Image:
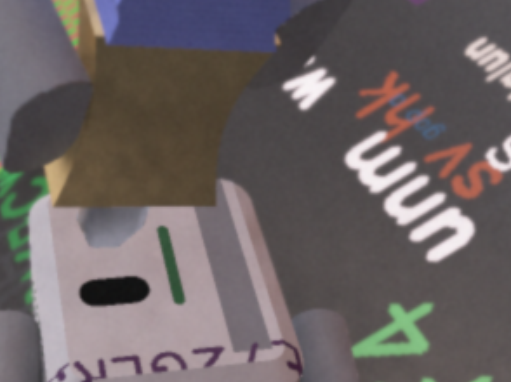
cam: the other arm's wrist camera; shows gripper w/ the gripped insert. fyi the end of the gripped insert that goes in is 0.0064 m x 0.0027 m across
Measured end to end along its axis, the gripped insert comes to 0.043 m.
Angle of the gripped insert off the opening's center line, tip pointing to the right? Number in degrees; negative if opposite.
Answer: -10.7
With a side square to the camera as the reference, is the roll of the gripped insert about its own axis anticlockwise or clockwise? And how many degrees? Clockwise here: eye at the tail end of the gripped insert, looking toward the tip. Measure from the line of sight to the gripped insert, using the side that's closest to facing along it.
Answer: Anticlockwise, 23.4°
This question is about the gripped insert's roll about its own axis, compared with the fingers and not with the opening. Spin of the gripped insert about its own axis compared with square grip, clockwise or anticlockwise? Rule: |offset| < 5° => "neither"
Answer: Clockwise
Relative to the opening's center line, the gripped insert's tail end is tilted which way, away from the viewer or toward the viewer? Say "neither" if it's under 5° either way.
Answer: neither
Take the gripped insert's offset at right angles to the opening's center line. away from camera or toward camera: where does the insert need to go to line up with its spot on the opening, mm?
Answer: away from camera, 3.2 mm
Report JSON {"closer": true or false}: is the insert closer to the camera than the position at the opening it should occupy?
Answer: {"closer": true}
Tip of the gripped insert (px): (103, 242)
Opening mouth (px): (114, 291)
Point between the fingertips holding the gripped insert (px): (177, 86)
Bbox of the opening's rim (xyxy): [79, 275, 149, 306]
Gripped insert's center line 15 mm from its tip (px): (140, 123)
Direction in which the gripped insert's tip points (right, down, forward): [-0.22, 0.71, 0.67]
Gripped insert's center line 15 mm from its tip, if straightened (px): (106, 119)
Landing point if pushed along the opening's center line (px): (102, 315)
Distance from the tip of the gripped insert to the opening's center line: 3.4 mm
